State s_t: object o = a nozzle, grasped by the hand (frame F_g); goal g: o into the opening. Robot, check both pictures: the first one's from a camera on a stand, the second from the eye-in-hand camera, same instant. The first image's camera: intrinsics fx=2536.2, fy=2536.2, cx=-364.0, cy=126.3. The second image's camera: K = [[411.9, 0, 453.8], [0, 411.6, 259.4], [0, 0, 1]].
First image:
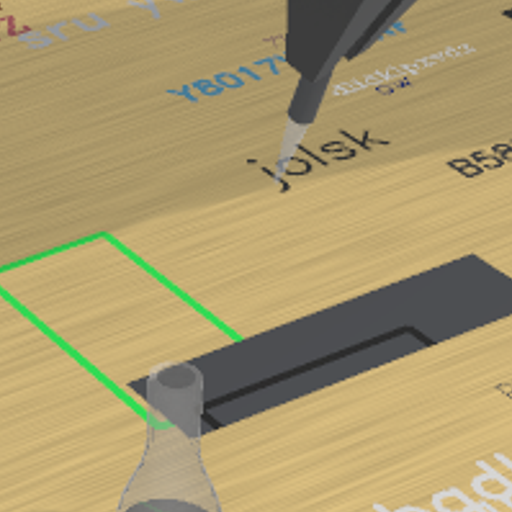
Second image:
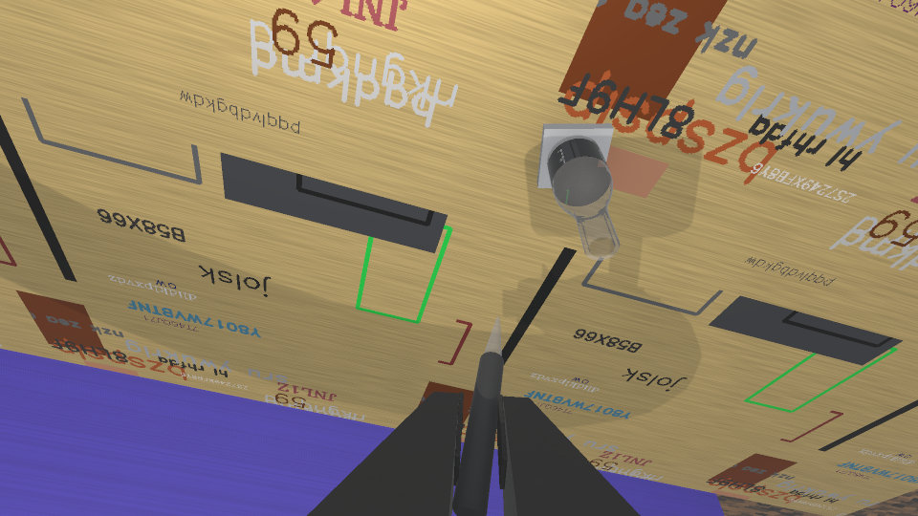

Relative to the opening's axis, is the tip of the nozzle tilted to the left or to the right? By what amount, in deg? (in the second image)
3° right
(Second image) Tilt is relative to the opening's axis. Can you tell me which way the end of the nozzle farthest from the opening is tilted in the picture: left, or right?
Left
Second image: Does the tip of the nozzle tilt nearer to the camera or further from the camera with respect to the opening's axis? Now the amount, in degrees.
14° further
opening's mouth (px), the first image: [175, 376]
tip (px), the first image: [275, 182]
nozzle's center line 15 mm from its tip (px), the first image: [293, 134]
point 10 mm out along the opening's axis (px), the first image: [177, 343]
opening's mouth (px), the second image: [601, 247]
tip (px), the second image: [498, 318]
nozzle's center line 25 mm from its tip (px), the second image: [490, 372]
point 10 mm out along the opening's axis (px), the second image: [607, 264]
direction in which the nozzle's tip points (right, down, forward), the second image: [0.18, -0.46, 0.87]
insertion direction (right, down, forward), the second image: [0.07, -0.65, 0.76]
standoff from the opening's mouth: 37.2 mm
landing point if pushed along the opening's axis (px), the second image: [497, 246]
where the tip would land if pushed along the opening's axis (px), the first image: [267, 306]
